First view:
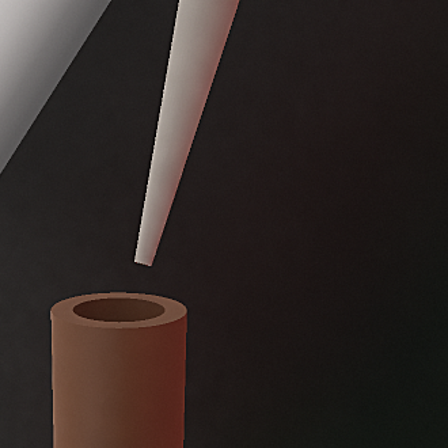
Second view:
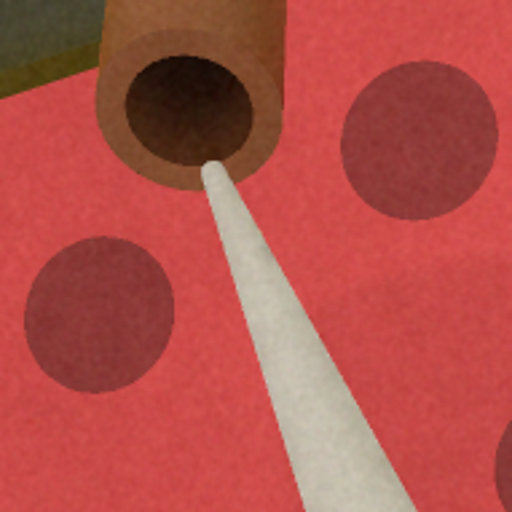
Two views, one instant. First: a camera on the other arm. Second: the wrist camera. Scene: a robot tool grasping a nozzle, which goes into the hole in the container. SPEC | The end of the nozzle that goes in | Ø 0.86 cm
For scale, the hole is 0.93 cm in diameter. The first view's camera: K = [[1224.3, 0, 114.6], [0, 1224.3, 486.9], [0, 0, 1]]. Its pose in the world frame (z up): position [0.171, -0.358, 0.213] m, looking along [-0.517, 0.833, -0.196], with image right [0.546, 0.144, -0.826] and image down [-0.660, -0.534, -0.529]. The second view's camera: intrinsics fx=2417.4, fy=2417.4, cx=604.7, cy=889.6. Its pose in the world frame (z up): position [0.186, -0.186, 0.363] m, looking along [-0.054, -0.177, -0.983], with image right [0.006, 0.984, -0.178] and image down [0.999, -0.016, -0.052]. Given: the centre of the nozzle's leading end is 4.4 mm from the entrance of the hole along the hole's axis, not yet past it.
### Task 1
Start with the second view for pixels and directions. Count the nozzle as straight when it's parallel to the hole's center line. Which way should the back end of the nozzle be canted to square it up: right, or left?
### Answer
It should be canted left.
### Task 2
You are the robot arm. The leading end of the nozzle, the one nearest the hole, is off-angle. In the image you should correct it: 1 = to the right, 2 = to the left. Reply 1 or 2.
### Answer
1
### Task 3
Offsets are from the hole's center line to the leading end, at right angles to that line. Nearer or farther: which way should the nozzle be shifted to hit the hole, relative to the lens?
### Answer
Nearer
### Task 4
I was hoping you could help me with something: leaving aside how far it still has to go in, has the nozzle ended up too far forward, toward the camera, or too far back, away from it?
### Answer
back
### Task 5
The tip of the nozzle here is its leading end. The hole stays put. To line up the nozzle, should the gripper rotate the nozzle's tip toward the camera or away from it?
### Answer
Rotate the tip 6° away from the camera.
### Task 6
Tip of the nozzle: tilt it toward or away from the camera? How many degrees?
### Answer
Away, 6°
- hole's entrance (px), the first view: (118, 309)
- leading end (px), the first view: (142, 264)
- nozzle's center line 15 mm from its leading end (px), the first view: (180, 112)
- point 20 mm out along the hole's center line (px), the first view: (119, 101)
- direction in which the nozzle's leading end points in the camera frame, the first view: [-0.24, 0.96, 0.14]
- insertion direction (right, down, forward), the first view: [0.00, 0.92, 0.39]
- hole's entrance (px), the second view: (189, 112)
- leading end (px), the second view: (212, 170)
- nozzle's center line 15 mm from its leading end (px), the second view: (275, 316)
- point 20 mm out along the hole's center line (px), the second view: (177, 281)
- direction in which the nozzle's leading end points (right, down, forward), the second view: [-0.37, -0.81, 0.45]
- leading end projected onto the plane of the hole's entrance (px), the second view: (214, 134)
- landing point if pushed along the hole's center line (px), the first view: (142, 307)
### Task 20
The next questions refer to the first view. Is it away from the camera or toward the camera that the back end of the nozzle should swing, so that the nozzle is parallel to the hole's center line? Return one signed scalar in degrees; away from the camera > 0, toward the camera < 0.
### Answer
-15
